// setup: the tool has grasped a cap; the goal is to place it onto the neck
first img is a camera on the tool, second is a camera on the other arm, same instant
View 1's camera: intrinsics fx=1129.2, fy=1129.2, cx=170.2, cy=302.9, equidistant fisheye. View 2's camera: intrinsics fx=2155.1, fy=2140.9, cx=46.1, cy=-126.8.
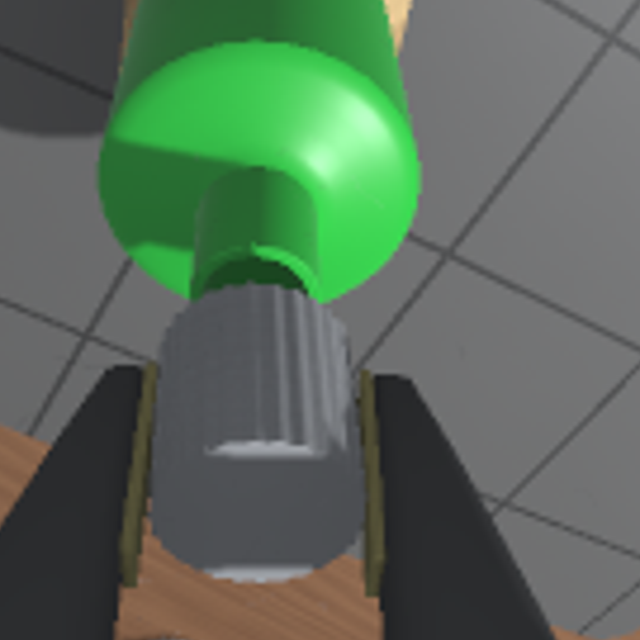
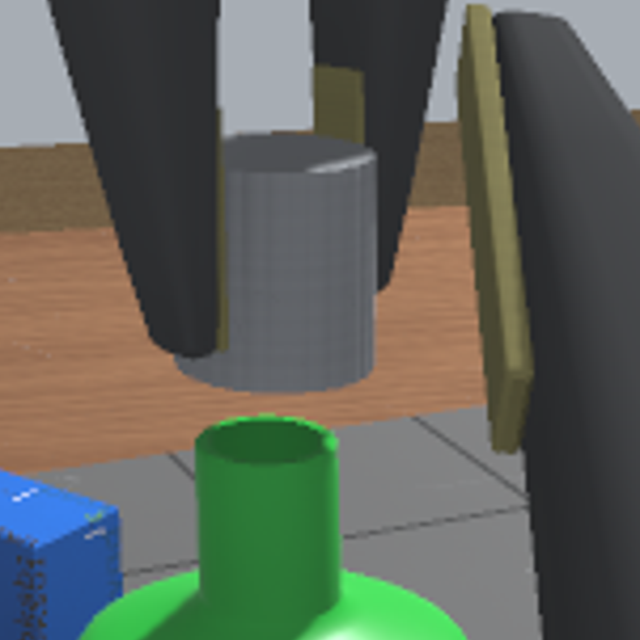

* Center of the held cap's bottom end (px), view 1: (254, 358)
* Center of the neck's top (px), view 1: (254, 300)
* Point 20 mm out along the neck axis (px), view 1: (250, 415)
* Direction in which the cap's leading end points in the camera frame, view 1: [0.04, -0.63, 0.78]
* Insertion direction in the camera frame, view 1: [0.08, -0.62, 0.78]
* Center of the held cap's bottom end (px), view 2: (273, 362)
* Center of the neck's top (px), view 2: (265, 439)
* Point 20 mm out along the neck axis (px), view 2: (260, 266)
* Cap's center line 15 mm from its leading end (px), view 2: (273, 231)
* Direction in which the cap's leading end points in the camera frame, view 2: [0.01, 1.00, 0.07]
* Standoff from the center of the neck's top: 9.1 mm
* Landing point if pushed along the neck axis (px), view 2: (275, 441)
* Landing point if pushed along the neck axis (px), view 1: (256, 309)

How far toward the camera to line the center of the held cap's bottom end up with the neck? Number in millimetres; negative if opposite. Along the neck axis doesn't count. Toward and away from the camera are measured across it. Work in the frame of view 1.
1.3

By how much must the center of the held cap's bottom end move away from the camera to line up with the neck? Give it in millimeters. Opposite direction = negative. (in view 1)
-1.3

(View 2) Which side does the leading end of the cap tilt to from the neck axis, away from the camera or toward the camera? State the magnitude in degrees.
Toward, 1 degree
